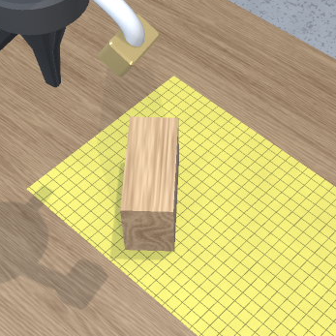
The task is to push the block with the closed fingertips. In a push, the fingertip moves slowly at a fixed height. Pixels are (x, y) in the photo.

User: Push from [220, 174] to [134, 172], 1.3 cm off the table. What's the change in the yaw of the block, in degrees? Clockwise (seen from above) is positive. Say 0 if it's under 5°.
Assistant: -48

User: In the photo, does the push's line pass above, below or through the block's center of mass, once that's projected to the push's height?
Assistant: Above it

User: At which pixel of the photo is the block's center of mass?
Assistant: [151, 183]

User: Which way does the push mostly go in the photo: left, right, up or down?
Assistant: left
